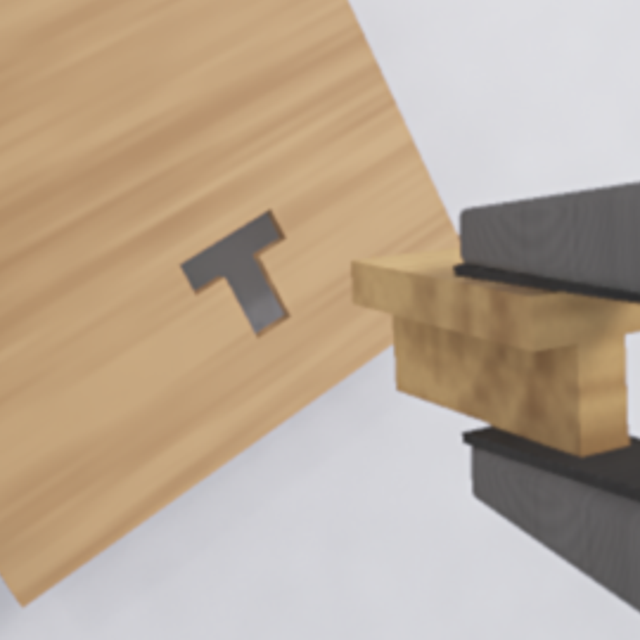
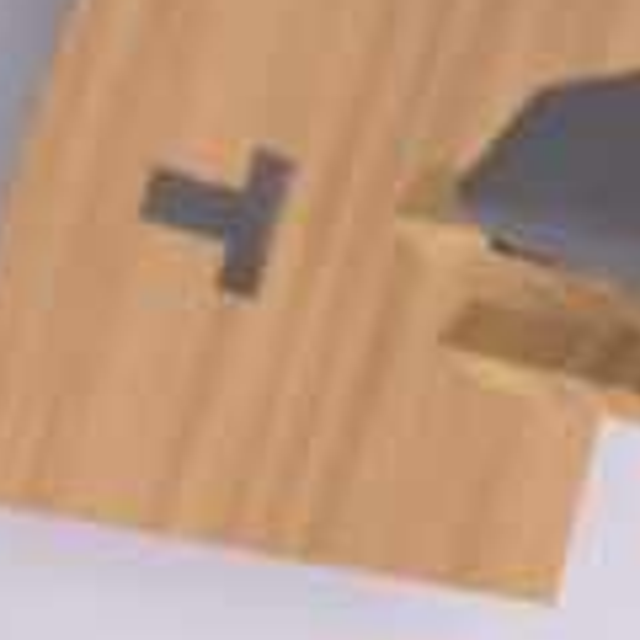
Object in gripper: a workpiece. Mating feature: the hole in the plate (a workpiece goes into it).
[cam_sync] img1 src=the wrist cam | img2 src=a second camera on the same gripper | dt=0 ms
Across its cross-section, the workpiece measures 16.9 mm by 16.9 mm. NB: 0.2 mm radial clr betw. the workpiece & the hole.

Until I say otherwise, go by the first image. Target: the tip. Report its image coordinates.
x=414, y=320
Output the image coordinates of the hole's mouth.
x=250, y=282
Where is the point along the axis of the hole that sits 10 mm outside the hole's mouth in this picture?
x=276, y=289
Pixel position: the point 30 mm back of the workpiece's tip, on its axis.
x=556, y=357
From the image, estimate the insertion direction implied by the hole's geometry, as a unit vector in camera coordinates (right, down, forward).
[-0.56, -0.05, 0.83]
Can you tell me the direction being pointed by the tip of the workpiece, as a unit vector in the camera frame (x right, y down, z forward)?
[-0.56, -0.05, 0.83]
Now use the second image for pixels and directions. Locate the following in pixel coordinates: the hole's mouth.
x=213, y=210
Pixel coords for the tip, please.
x=465, y=250
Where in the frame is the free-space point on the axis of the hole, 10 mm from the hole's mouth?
x=250, y=216
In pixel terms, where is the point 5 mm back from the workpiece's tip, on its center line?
x=495, y=255
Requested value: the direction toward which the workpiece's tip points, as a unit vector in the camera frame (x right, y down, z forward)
[-0.60, 0.01, 0.80]
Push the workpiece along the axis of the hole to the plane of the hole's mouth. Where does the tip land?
x=223, y=212
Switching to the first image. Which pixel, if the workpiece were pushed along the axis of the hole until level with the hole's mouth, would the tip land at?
x=246, y=275
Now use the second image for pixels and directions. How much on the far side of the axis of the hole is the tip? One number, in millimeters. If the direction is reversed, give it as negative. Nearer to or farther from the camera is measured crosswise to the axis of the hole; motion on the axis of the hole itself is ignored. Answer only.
1
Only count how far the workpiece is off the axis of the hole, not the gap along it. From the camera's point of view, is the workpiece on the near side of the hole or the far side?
The far side.
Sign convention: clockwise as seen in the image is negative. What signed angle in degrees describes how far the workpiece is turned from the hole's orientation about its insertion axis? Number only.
-25
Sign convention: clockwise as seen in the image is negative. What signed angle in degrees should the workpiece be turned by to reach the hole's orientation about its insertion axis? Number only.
25
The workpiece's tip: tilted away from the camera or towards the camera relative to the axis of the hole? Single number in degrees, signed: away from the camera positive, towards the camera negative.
0
